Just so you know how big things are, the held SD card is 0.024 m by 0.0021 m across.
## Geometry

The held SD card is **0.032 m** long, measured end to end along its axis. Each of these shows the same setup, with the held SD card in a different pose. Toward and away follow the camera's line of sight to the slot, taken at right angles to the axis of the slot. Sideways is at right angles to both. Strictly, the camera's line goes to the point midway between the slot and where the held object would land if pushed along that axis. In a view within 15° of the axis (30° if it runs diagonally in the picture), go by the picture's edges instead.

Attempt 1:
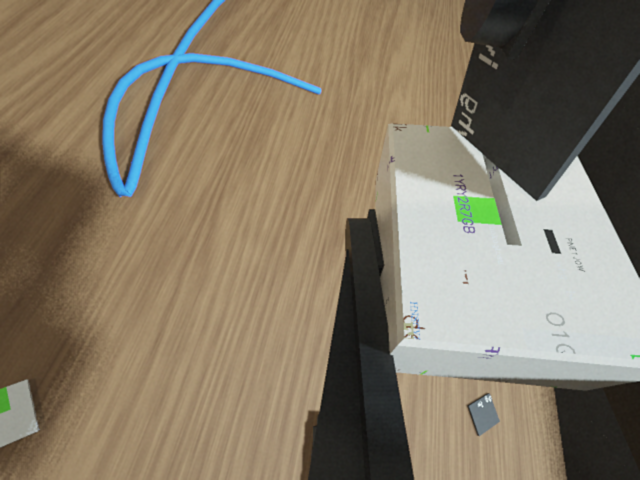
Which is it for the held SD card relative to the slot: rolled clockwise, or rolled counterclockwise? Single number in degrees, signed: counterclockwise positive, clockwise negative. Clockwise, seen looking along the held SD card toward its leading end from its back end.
+29

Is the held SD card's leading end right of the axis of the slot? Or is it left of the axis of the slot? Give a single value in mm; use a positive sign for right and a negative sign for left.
-4.0

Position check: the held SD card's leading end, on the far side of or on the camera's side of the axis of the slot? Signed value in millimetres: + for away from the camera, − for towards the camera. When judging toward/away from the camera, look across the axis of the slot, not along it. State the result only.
+5.7
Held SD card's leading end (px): (493, 158)
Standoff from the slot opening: 1.3 mm

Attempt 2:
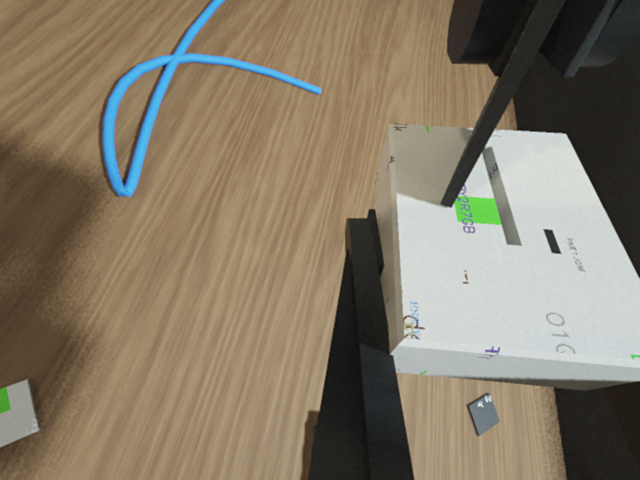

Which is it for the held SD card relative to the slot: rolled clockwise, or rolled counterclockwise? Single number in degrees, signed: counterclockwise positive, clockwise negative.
-24

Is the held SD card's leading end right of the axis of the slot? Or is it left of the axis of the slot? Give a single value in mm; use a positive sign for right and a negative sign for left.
-7.9

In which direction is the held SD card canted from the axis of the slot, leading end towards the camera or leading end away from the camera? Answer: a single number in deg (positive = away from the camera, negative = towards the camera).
+1

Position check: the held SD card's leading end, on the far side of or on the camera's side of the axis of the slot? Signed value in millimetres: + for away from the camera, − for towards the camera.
+2.1
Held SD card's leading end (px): (463, 164)
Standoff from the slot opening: 0.3 mm

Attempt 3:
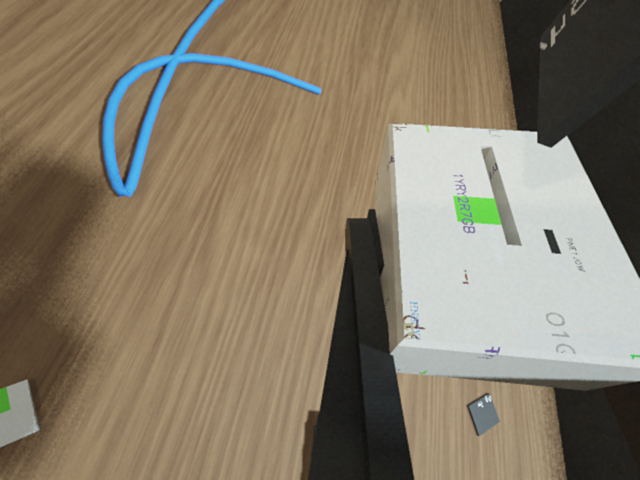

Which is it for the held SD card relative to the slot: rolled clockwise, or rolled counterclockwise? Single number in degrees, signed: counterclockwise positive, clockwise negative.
-12

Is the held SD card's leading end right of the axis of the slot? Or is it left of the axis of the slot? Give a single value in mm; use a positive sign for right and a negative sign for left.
-3.1

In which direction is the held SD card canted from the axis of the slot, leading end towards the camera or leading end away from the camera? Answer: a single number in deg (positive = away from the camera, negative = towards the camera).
+3

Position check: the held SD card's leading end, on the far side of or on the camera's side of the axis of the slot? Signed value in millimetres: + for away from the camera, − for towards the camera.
+4.2
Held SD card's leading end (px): (544, 87)
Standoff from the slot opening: 17.0 mm

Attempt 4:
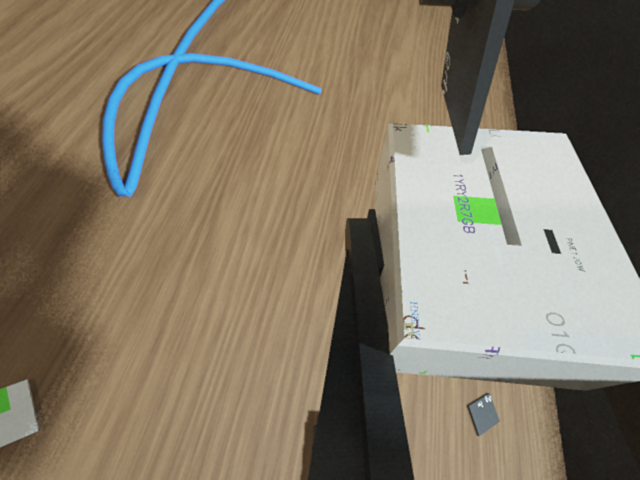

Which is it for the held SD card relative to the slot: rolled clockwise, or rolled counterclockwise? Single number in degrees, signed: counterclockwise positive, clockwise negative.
+1

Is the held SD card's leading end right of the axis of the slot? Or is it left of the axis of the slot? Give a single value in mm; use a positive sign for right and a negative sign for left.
-13.9

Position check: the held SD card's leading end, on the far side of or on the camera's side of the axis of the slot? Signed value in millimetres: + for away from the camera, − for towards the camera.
+11.7
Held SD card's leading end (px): (454, 117)
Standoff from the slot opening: 3.1 mm

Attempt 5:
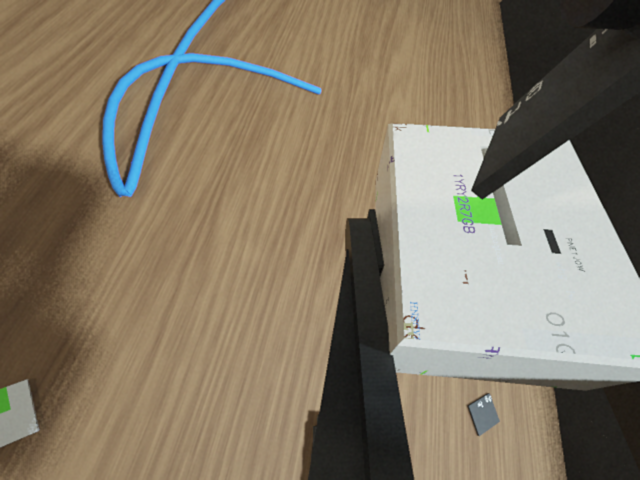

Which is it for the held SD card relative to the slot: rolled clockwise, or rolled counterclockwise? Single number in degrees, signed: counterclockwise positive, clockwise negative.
-27

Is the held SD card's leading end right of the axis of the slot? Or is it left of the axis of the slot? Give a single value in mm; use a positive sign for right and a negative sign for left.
-4.3

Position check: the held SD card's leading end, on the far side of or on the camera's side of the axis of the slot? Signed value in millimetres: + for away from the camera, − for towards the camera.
-4.8
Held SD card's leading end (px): (491, 153)
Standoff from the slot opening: 9.9 mm

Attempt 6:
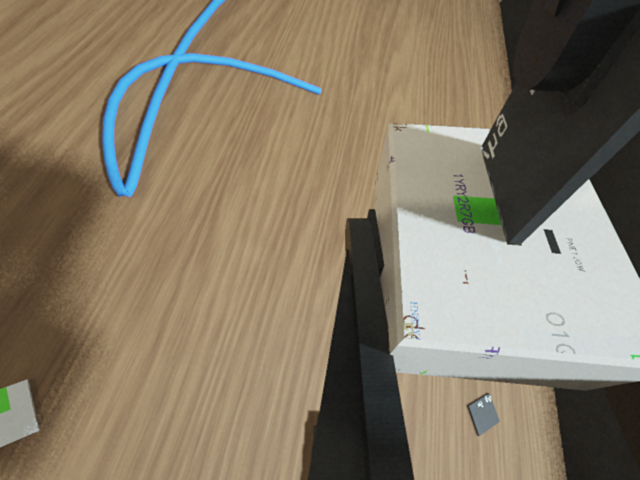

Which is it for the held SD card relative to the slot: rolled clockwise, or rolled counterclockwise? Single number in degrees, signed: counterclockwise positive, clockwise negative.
0

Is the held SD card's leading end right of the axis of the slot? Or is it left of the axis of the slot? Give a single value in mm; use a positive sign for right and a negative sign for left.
0.0

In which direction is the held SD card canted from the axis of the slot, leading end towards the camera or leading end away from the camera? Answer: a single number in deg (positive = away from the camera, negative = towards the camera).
0

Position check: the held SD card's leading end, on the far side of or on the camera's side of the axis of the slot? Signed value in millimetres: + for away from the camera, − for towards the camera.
0.0
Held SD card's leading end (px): (499, 189)
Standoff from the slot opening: 0.2 mm

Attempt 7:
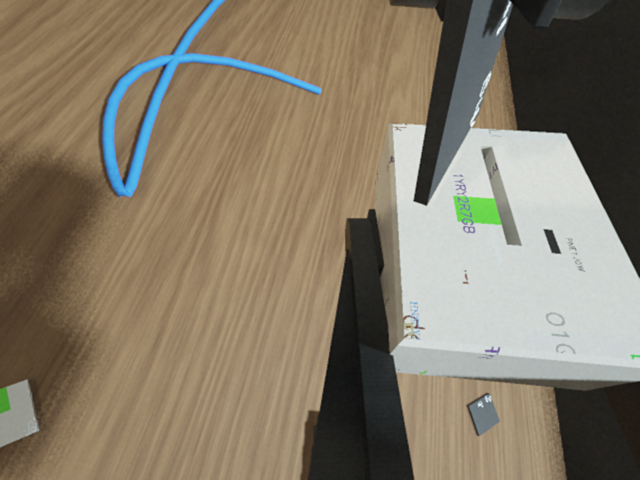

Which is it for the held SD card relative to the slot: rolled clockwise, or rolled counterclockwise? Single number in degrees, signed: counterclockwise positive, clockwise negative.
-27

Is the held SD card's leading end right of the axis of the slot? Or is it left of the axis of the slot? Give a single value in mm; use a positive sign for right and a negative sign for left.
-10.1

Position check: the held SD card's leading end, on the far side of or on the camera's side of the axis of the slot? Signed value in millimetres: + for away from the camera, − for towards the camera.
-7.7
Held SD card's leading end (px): (448, 155)
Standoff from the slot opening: 9.0 mm

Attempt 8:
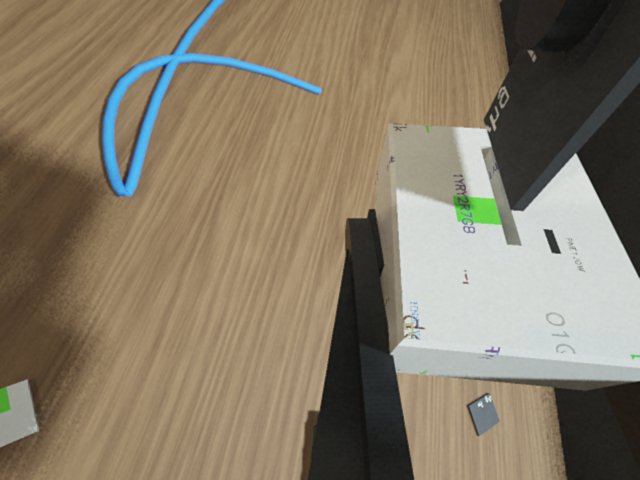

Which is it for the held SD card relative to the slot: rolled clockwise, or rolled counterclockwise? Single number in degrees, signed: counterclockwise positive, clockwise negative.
0

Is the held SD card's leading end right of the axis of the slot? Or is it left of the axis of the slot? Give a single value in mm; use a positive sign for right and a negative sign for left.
-2.6

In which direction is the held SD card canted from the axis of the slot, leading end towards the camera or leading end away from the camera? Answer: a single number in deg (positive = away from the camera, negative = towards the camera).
0

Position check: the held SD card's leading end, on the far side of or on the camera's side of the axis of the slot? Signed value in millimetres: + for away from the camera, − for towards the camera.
+4.1
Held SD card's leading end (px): (500, 161)
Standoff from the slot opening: 2.7 mm
